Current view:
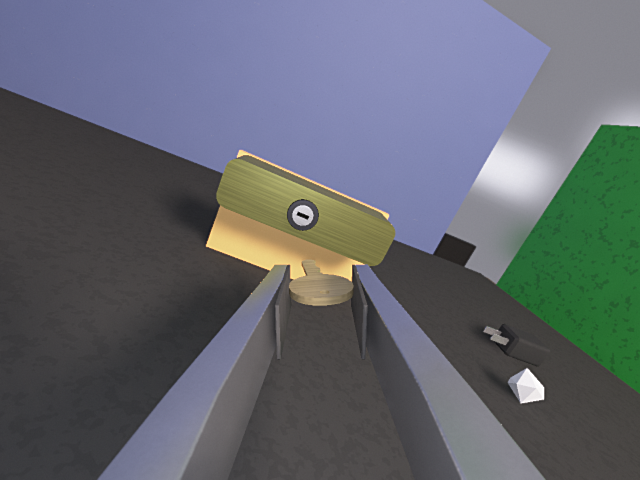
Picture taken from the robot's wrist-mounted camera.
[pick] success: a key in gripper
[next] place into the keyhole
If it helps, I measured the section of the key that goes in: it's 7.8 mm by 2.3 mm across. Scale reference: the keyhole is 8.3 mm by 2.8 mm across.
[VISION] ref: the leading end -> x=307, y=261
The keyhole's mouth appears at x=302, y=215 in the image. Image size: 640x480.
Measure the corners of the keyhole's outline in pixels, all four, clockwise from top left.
x=297, y=211, x=309, y=216, x=307, y=219, x=296, y=215
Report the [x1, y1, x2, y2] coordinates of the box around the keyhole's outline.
[296, 211, 309, 219]
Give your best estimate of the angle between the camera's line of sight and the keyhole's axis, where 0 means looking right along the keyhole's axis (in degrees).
14°
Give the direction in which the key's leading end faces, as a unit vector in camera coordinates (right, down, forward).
[-0.18, -0.25, 0.95]
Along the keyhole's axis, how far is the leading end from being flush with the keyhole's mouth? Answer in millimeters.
Can't tell exactly from nearly end-on: roughly 36 to 60 mm. A look from the side would help.
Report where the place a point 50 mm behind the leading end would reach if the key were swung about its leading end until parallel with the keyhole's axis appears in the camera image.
x=308, y=306
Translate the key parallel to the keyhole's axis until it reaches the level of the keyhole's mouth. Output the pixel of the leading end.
x=307, y=236
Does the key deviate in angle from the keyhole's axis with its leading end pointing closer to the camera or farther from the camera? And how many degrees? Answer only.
Farther, 5°
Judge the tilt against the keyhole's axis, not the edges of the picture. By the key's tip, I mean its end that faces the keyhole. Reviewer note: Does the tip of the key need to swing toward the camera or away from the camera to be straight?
The tip needs to swing 5° toward the camera.
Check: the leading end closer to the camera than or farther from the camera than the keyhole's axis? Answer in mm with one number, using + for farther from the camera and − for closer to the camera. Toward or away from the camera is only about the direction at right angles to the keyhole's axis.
14.5
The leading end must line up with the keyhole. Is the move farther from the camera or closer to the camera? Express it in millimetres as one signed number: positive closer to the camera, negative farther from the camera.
14.5
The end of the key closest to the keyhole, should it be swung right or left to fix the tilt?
It should be swung right.
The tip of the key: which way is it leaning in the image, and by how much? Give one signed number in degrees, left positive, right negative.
8°
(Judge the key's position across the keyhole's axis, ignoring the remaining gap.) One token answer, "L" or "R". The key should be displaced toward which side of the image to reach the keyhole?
L
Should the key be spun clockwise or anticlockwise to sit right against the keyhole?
clockwise
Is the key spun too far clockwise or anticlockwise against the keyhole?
anticlockwise
